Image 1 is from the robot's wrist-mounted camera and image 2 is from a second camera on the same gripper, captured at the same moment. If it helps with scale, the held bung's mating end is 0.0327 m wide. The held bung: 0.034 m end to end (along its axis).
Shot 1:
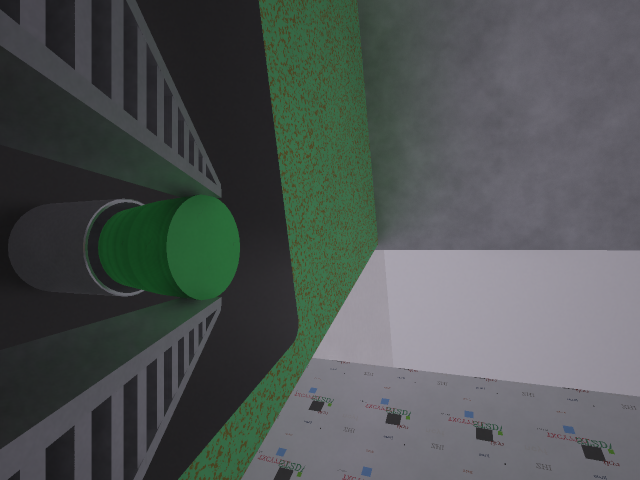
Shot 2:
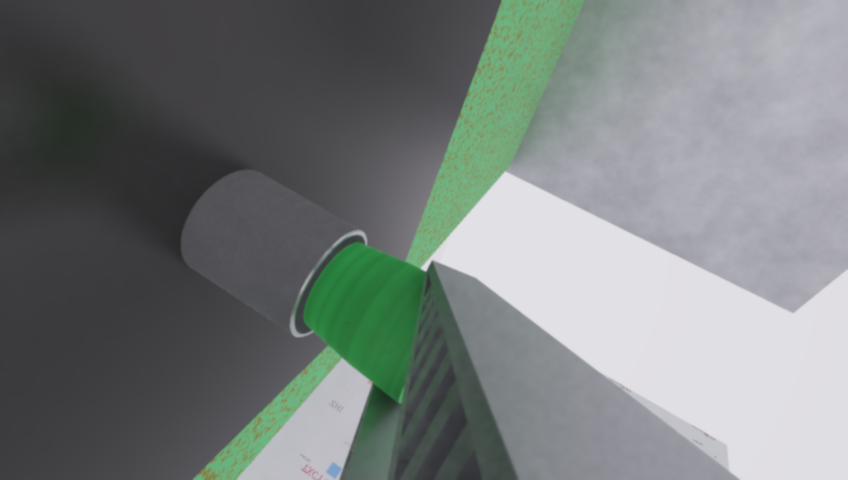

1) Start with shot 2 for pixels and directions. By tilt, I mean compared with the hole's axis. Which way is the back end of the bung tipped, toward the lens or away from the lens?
Toward the lens
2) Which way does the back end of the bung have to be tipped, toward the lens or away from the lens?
Away from the lens
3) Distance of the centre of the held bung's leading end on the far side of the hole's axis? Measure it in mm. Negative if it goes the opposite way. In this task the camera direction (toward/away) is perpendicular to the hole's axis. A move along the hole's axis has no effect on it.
1.0
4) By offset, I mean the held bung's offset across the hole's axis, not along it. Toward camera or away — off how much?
1.0 mm away from the camera.
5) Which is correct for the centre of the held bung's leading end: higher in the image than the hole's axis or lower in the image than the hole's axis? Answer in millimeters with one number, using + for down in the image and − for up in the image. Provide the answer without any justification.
-0.5
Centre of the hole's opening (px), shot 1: [131, 247]
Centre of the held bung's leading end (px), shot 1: [135, 247]
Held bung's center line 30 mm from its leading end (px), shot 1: [199, 247]
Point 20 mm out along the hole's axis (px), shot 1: [174, 247]
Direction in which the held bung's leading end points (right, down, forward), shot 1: [-0.92, 0.00, 0.40]
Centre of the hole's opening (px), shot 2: [332, 284]
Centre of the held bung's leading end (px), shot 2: [336, 284]
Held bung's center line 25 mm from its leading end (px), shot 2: [407, 329]
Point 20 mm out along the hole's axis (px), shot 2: [390, 319]
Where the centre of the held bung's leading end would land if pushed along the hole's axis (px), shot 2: [334, 283]
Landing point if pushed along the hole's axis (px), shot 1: [133, 247]
